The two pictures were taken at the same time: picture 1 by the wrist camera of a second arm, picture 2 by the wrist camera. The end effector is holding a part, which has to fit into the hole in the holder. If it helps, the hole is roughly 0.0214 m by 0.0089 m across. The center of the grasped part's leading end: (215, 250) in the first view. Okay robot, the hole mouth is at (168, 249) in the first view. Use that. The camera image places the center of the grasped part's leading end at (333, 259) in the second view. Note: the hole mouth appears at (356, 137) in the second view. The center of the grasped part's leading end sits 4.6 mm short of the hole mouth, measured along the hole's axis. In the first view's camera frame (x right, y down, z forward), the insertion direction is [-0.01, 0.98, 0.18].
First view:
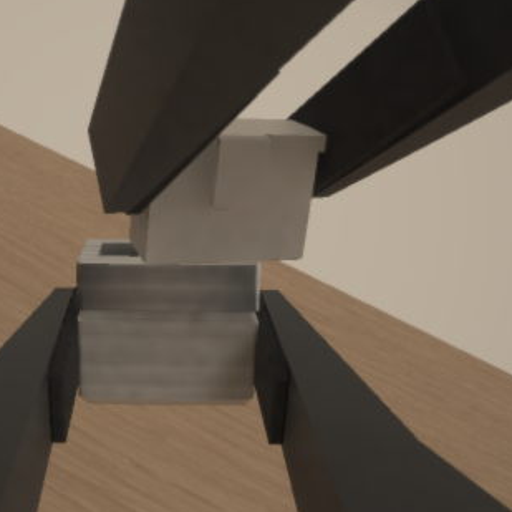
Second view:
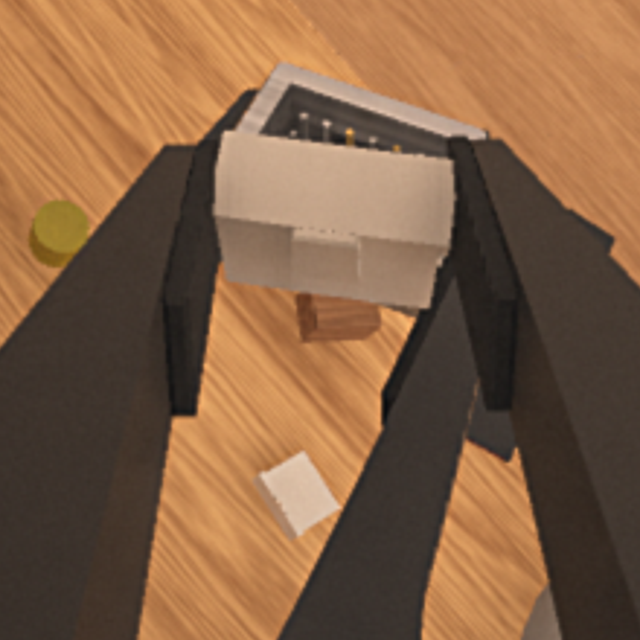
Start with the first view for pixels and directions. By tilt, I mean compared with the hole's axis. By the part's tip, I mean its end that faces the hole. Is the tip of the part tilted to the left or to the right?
The tip is tilted to the left.

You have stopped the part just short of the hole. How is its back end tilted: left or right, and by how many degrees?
Right, 4°

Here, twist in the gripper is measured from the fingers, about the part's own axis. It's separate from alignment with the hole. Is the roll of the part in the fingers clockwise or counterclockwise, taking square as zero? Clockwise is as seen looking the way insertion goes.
Clockwise

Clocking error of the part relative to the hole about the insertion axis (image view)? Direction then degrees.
CCW 16 deg

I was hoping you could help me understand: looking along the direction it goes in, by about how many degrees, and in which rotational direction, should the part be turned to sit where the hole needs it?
16° clockwise

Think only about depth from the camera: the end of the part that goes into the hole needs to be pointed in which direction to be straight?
Toward the camera

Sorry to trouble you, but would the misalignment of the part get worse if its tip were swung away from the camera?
Yes

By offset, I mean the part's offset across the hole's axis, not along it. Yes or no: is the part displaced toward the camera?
Yes

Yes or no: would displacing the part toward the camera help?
No

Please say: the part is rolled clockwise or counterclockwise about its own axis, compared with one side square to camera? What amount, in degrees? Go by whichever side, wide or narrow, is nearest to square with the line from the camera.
22 deg counterclockwise

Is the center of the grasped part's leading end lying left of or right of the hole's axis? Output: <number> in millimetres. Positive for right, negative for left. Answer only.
6.6

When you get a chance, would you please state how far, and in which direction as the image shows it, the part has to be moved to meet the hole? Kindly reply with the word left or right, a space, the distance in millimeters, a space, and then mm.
left 6.6 mm
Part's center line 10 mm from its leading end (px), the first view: (223, 176)
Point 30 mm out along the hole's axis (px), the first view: (171, 55)
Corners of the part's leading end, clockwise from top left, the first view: (128, 240), (275, 236), (302, 260), (145, 266)
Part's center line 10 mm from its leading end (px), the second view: (333, 218)
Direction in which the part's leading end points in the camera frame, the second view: [0.03, 0.58, 0.81]
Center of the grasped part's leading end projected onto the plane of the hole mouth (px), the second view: (333, 282)
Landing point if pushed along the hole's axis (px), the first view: (214, 285)

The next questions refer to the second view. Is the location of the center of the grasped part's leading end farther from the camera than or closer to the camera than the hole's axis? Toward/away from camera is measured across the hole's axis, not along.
Closer

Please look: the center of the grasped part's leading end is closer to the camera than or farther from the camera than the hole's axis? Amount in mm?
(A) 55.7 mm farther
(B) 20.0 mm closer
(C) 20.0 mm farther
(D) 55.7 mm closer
B
